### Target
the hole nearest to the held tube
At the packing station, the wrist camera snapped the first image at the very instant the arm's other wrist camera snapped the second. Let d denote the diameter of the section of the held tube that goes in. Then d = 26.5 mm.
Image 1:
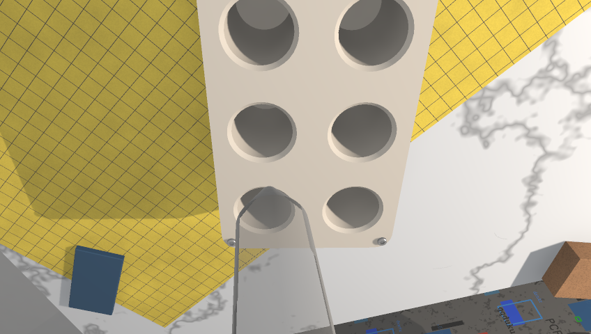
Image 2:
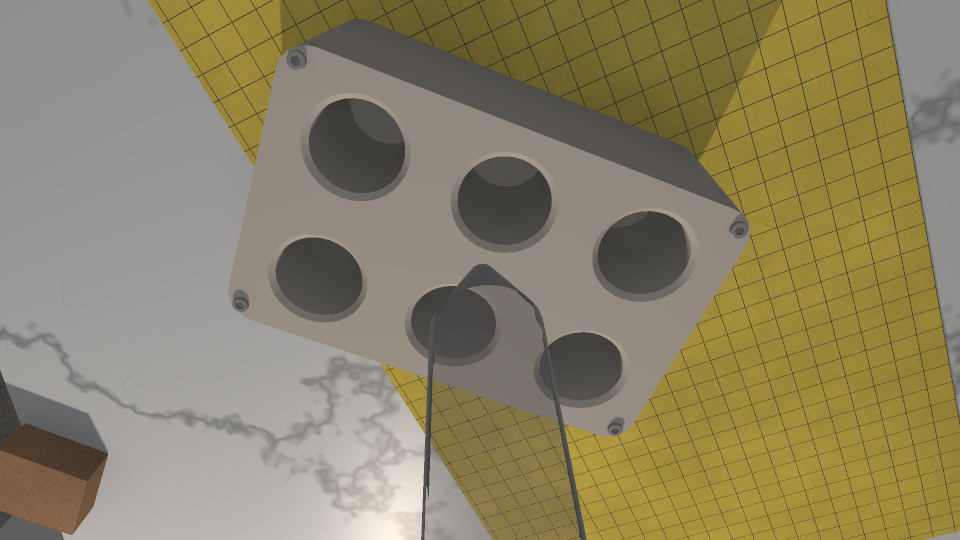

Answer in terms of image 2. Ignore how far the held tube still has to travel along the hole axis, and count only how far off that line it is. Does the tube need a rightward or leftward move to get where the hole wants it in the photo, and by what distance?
Rightward, 4.8 mm
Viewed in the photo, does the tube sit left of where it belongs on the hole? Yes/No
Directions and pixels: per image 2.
Yes
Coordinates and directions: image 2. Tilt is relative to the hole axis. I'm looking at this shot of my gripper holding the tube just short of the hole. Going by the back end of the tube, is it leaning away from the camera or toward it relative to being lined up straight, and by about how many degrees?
Away from the camera, 6°
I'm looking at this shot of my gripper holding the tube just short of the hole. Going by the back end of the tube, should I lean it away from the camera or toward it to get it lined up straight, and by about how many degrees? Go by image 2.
Toward the camera, 6°
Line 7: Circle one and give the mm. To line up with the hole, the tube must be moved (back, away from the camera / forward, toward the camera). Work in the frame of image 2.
Forward, toward the camera, 3.1 mm
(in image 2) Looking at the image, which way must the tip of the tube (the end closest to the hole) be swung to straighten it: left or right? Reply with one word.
right
